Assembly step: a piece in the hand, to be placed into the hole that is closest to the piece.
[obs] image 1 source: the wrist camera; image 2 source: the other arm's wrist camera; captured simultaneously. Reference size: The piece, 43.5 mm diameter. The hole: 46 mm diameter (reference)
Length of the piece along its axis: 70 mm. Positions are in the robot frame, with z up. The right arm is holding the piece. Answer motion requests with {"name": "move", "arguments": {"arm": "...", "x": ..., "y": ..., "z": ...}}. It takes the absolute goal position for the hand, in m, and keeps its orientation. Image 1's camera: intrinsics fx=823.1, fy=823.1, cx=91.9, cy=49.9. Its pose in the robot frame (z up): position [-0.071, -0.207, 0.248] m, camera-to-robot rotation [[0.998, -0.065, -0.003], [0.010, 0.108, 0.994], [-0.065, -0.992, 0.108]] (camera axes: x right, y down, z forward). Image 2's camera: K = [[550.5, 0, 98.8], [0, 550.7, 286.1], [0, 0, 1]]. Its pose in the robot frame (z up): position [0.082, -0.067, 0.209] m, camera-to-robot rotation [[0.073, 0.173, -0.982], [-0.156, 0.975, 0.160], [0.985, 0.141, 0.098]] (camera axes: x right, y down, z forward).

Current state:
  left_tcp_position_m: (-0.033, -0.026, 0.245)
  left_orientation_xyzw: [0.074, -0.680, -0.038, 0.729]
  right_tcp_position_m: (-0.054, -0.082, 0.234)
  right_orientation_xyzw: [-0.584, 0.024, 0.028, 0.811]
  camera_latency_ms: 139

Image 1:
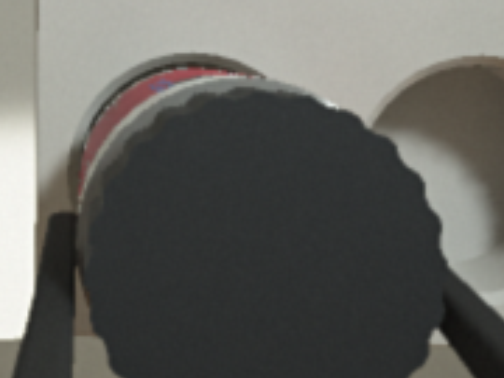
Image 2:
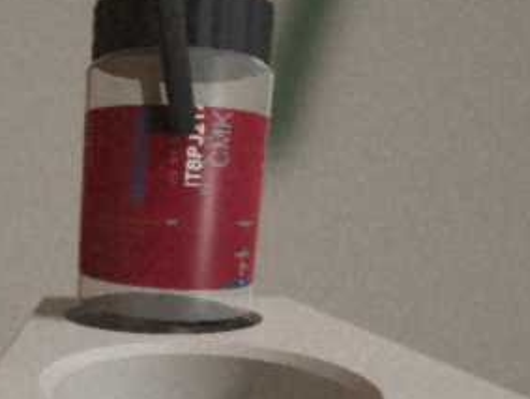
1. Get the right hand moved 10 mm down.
{"name": "move", "arguments": {"arm": "right", "x": -0.054, "y": -0.082, "z": 0.224}}
